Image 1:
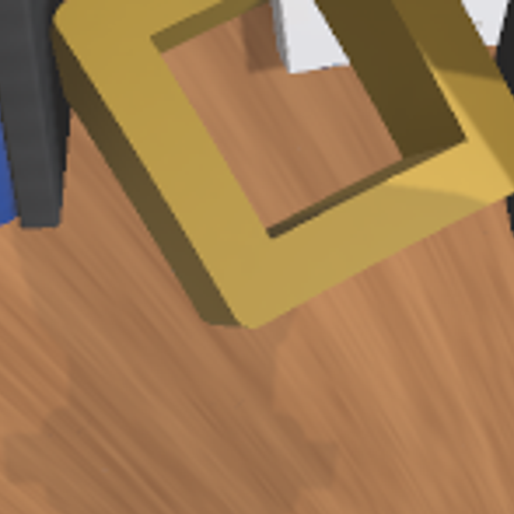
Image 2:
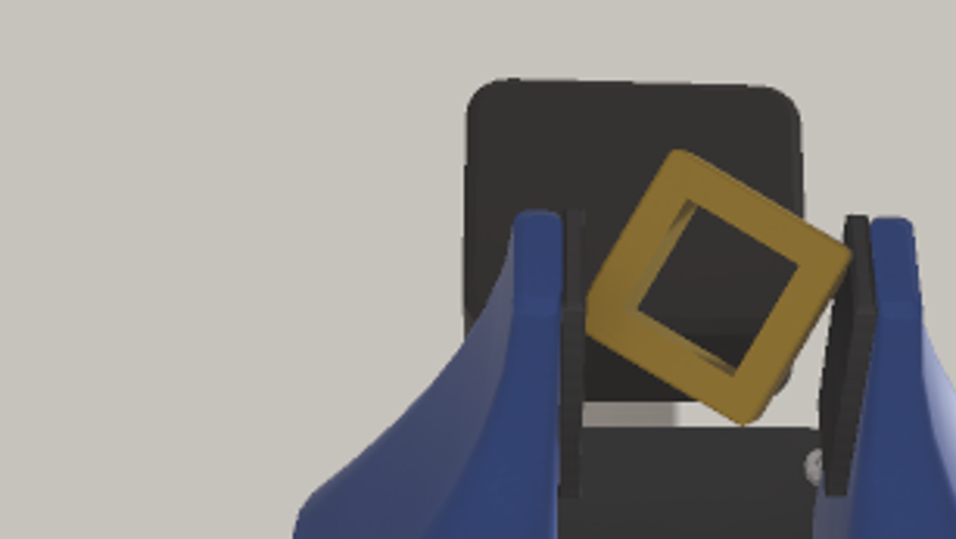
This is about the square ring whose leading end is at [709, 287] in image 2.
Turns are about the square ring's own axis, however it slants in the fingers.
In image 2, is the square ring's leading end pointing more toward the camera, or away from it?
toward
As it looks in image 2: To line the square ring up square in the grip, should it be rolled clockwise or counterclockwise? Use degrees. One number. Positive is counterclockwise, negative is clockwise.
30
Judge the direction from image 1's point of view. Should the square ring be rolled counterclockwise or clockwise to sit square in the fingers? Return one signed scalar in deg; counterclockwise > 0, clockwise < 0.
-30
